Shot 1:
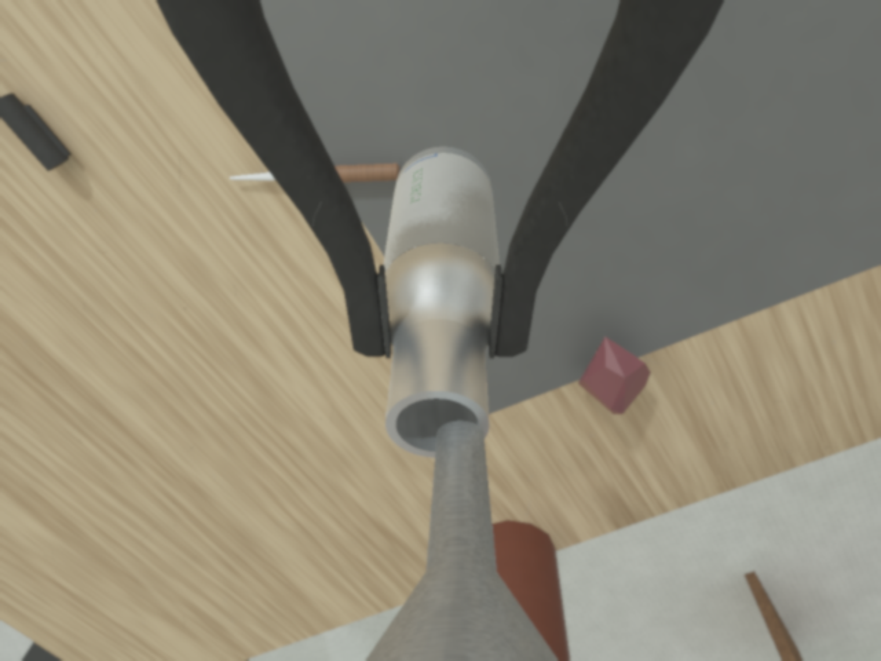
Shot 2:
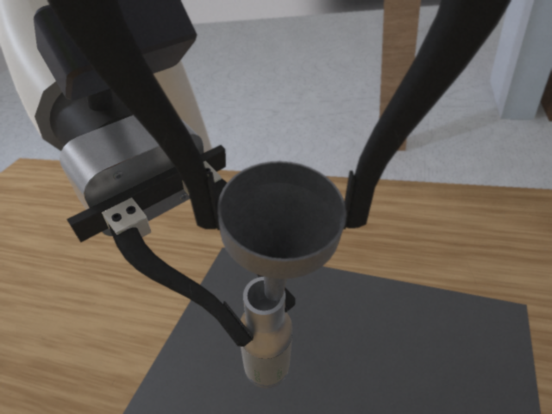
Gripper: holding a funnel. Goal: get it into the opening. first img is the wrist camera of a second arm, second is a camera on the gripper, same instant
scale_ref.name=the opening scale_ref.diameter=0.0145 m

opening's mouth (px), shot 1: [437, 426]
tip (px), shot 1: [460, 435]
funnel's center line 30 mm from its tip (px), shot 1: [461, 615]
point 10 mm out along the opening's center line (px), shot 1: [436, 475]
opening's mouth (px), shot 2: [264, 295]
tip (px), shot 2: [274, 291]
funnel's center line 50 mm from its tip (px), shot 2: [280, 221]
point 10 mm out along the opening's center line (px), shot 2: [263, 282]
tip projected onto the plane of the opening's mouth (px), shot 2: [274, 292]
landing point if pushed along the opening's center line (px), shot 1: [460, 433]
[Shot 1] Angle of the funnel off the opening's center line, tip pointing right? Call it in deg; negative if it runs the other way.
0
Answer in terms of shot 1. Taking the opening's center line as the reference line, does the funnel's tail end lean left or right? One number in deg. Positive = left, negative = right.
0
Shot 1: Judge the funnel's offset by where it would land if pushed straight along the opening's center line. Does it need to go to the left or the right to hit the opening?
left
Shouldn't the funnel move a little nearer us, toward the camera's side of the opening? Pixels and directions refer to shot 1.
Yes
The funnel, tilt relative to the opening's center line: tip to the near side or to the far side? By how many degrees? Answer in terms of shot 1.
near side, 4°
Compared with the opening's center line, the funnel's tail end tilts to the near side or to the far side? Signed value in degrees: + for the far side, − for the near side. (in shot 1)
4
